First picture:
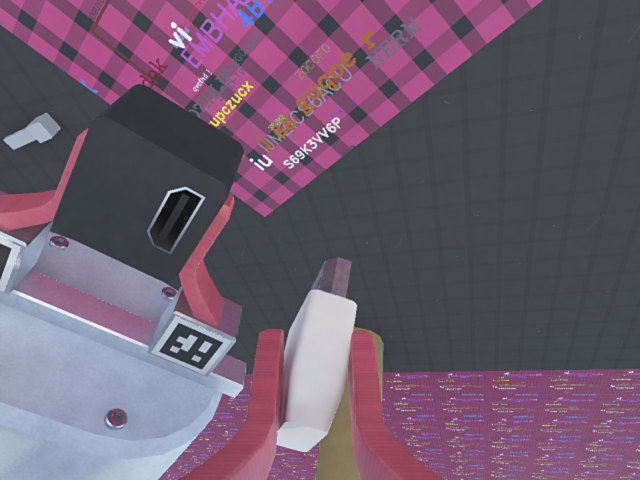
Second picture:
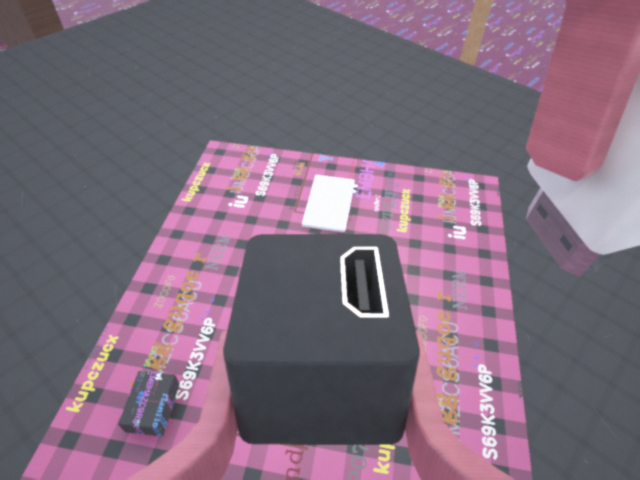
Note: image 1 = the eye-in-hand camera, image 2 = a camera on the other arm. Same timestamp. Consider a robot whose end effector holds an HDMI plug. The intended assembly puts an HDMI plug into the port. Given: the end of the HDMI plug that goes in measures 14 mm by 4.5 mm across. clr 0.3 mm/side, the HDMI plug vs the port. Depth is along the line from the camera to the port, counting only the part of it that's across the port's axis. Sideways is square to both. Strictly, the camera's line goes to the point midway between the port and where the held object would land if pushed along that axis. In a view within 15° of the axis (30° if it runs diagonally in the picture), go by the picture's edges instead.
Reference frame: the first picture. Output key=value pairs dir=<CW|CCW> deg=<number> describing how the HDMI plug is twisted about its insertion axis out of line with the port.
dir=CCW deg=17
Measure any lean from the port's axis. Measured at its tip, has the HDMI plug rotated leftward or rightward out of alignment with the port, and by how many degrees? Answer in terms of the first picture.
Rightward, 5°
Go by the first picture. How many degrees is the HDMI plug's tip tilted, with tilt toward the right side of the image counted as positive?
5°
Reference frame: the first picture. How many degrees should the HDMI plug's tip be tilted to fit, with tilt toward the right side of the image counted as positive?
-5°
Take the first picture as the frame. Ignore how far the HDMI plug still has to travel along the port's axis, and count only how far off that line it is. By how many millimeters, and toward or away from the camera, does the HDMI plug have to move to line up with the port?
3.5 mm toward the camera.
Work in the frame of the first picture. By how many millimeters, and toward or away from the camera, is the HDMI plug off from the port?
3.5 mm away from the camera.
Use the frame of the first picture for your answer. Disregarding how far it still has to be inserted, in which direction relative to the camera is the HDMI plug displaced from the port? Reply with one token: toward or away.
away
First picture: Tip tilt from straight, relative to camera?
17° toward the camera.
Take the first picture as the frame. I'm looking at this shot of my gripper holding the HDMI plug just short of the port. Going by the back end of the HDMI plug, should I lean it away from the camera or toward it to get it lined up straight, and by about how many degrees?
Toward the camera, 17°
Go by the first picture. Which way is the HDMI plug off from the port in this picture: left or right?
right
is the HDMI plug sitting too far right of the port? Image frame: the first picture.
yes
